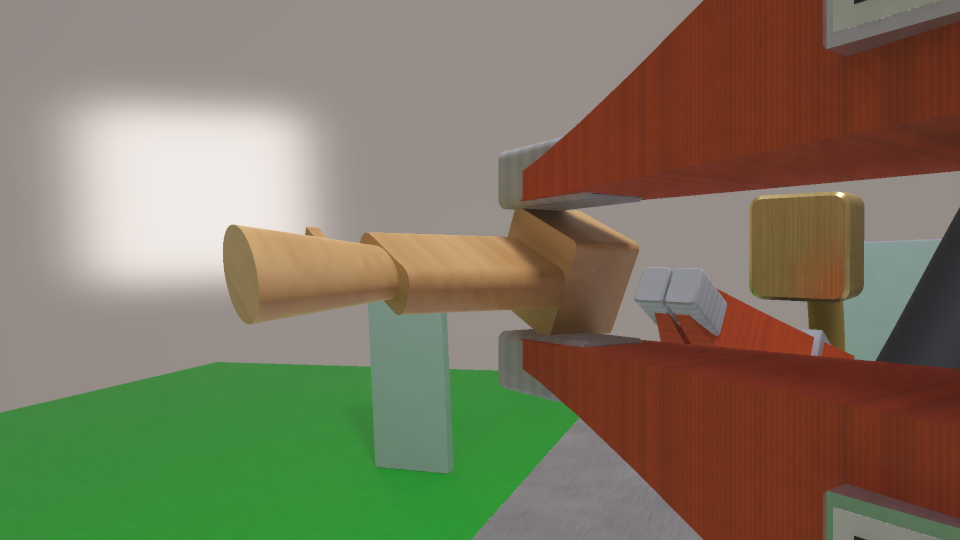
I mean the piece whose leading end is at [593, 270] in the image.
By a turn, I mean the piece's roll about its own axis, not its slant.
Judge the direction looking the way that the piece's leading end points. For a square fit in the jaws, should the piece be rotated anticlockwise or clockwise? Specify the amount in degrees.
anticlockwise, 25 deg
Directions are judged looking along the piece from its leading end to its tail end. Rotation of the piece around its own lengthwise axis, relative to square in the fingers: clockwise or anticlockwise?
anticlockwise
